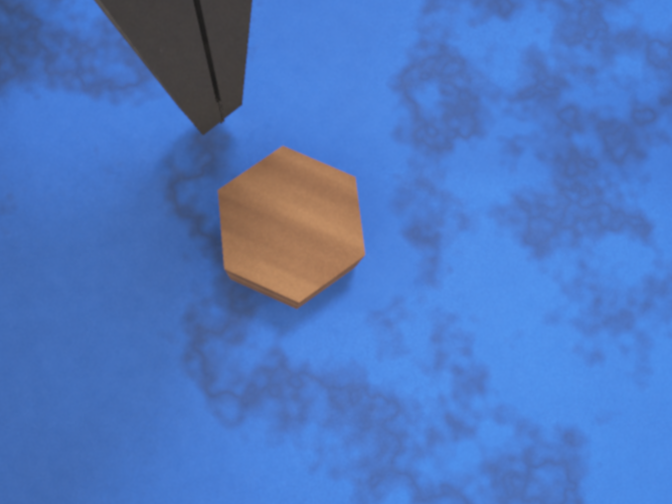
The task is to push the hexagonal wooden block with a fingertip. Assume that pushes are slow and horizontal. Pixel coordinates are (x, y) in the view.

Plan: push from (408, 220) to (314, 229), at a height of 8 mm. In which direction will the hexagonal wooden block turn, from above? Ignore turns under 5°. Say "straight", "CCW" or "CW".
straight
